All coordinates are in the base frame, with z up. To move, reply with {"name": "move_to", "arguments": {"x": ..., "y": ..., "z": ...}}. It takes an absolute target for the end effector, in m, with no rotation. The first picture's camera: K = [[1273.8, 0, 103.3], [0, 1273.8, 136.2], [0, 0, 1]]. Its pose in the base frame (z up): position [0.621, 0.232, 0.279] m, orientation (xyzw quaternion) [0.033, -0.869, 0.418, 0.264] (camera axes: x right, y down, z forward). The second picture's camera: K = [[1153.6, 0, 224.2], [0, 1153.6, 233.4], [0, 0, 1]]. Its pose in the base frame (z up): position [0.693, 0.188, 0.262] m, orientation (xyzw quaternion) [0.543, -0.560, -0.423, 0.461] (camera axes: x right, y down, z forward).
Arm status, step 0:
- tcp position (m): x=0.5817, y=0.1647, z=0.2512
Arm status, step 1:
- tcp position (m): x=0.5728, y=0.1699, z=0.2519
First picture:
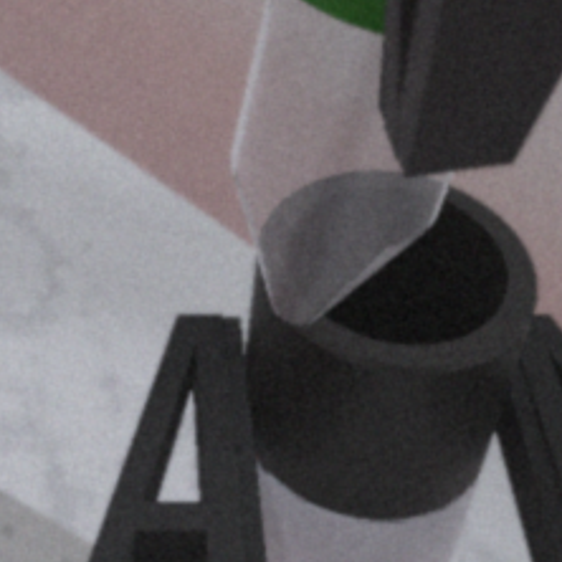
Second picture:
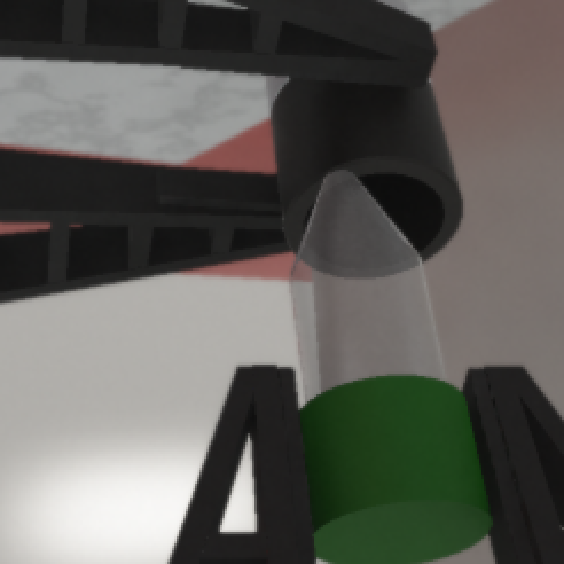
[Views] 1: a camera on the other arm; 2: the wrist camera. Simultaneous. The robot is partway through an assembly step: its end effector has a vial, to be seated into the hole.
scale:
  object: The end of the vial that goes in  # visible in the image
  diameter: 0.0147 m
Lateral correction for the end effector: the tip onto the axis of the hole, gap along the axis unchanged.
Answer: {"name": "move_to", "arguments": {"x": 0.5640, "y": 0.1647, "z": 0.2569}}
